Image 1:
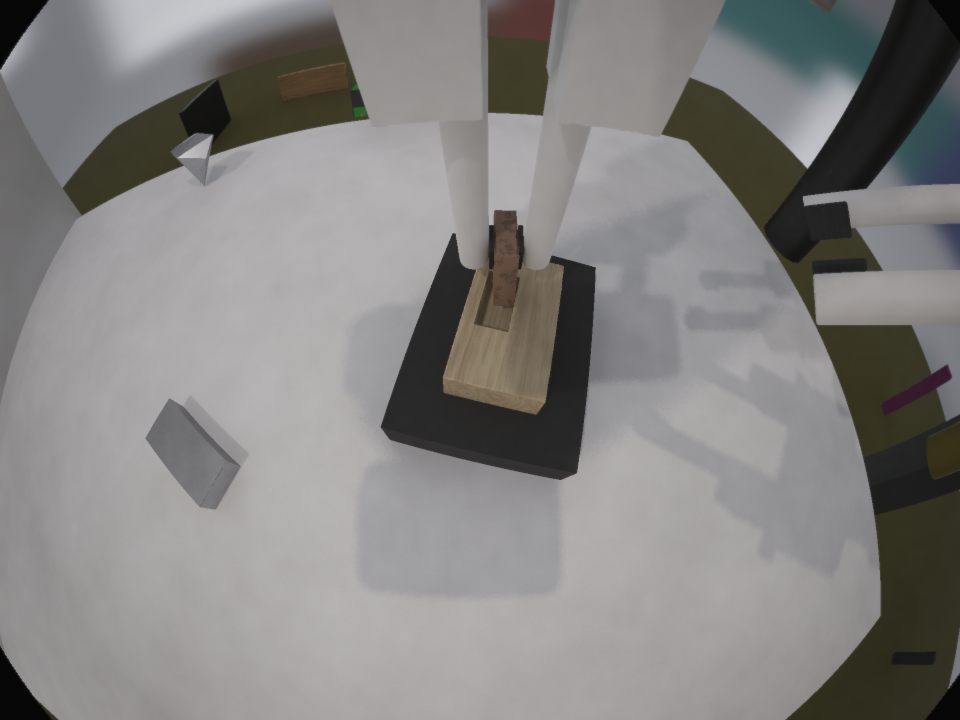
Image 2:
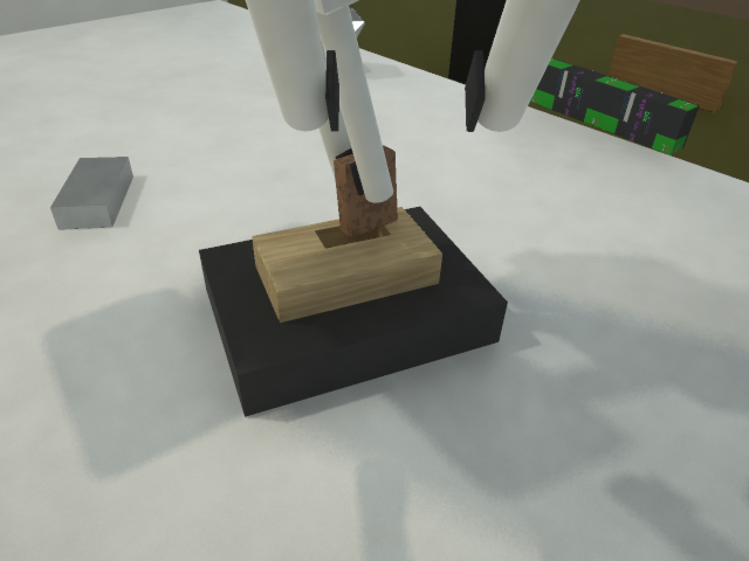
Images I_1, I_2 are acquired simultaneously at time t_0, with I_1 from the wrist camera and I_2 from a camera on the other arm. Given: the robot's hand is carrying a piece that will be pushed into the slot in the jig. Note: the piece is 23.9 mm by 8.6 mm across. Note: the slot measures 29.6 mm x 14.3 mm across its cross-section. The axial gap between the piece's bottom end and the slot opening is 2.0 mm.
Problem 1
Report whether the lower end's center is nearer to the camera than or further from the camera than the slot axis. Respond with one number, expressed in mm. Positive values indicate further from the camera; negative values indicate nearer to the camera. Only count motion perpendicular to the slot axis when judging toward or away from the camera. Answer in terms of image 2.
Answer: 2.3
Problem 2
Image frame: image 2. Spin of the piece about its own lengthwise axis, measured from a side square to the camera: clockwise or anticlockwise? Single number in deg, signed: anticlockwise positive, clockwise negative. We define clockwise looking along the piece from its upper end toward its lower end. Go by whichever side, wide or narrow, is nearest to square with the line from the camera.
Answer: 32.4
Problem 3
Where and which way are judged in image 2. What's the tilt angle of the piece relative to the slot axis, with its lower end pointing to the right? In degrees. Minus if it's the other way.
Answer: 4.8
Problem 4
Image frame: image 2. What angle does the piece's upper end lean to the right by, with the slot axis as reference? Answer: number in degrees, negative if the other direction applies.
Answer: -4.8
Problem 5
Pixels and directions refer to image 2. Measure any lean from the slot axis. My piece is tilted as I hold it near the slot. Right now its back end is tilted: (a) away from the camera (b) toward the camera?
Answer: a
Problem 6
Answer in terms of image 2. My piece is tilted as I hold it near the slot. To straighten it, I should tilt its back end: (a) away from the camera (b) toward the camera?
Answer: b
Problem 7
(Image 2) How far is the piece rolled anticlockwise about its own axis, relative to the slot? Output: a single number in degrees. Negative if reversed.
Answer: 12.1
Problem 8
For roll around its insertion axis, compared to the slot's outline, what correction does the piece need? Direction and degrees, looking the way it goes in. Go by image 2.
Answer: Clockwise 12.1°
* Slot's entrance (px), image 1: [498, 299]
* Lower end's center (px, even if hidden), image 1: [503, 283]
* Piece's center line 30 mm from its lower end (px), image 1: [505, 235]
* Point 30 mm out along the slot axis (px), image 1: [507, 251]
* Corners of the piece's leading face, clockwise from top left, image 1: [494, 263], [510, 264], [512, 305], [495, 305]
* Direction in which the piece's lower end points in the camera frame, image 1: [0.00, 0.41, 0.91]
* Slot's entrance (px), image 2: [352, 232]
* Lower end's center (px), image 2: [369, 226]
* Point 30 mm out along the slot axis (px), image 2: [353, 169]
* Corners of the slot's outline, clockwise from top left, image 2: [314, 230], [378, 218], [391, 234], [325, 248]
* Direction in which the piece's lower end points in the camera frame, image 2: [0.06, 0.82, 0.57]
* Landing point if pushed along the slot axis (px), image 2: [369, 230]
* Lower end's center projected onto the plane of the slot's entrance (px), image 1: [502, 286]
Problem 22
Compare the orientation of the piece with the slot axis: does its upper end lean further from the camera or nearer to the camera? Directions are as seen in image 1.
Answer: Nearer
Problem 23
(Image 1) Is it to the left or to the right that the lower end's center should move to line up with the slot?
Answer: Left
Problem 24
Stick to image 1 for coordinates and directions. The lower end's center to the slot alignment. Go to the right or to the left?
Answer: Left
